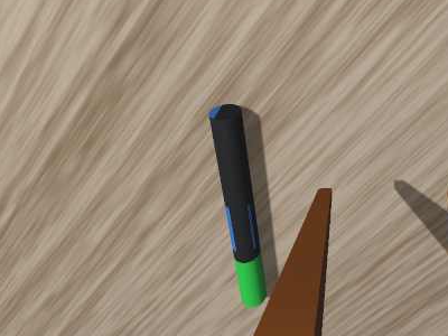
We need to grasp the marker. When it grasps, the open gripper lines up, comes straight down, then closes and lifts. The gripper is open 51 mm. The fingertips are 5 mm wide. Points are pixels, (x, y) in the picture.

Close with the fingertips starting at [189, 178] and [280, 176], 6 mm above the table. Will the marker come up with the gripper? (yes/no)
yes
